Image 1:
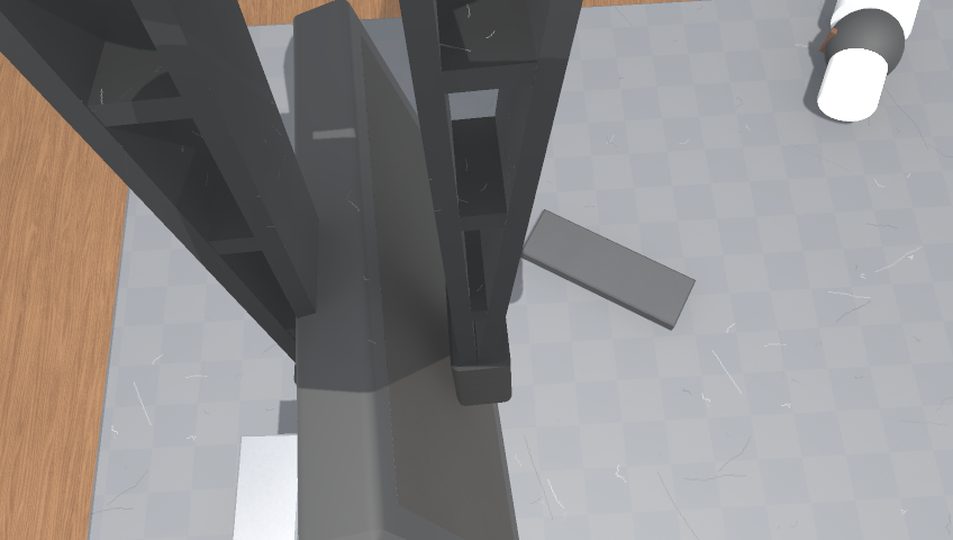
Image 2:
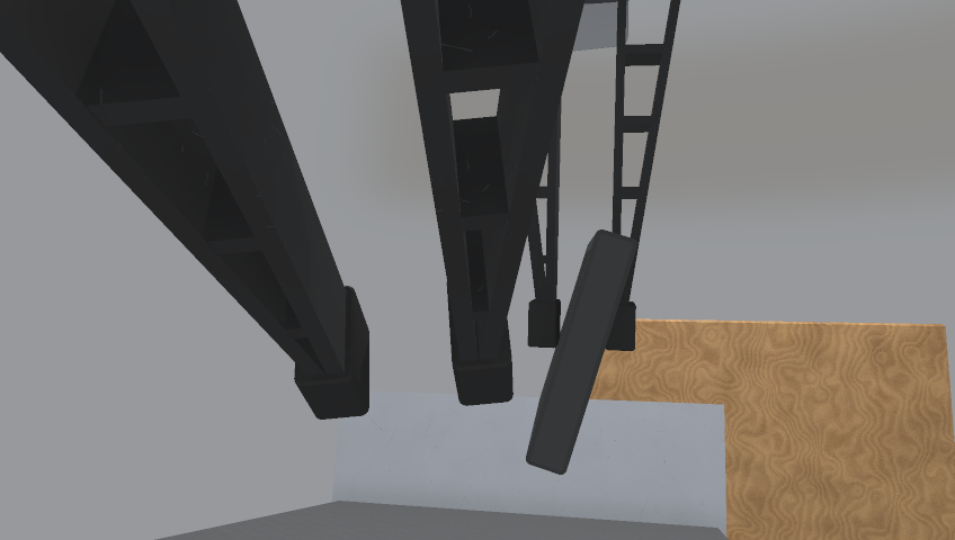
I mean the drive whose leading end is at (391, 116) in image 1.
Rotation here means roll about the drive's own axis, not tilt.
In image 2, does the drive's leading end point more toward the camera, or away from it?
Toward
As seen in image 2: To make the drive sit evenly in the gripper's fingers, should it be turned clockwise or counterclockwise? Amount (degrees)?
16 degrees counterclockwise
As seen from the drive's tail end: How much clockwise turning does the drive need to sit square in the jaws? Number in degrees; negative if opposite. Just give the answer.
16
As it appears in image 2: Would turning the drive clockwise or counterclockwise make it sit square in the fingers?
Counterclockwise
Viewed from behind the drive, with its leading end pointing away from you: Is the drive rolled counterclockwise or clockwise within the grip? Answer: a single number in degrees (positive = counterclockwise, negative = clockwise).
16
